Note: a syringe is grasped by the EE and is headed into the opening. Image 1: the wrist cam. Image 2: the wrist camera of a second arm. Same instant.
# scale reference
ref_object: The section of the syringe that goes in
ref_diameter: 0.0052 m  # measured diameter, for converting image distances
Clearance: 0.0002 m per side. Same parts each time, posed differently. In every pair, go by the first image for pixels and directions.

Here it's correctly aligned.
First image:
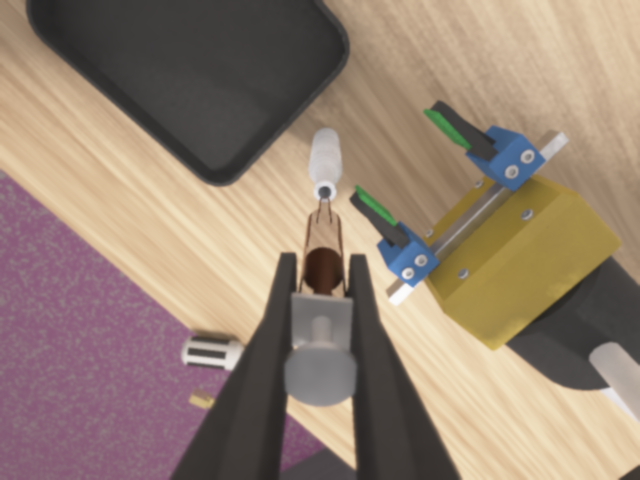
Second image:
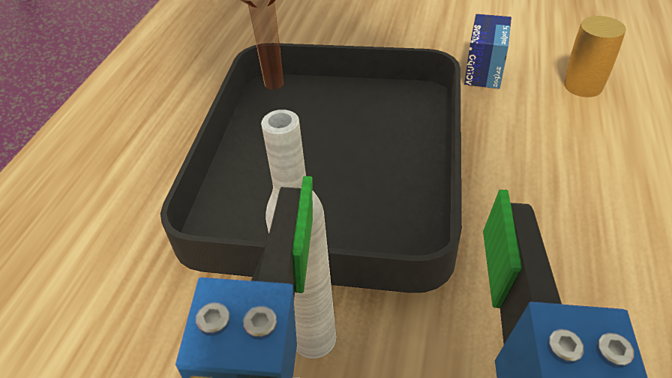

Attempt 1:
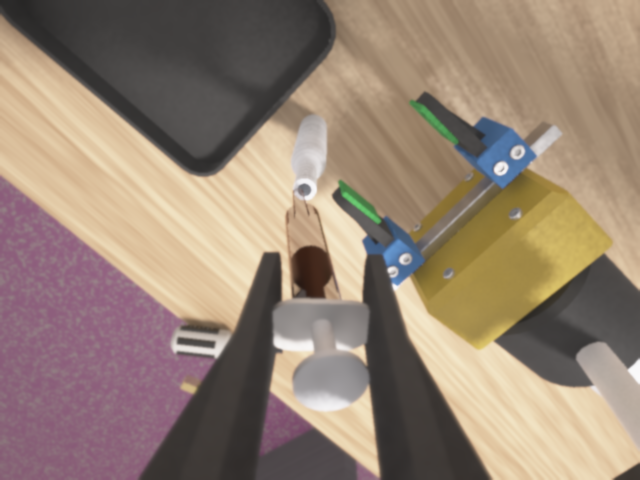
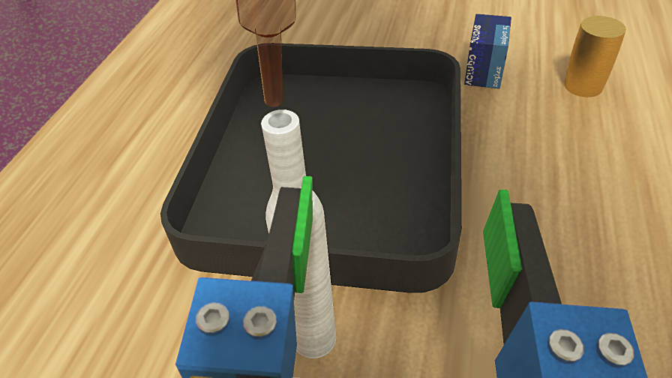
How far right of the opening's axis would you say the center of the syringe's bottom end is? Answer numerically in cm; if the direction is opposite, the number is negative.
-0.23
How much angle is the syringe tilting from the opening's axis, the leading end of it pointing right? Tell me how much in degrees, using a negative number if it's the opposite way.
-7
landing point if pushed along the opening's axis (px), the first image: (298,189)
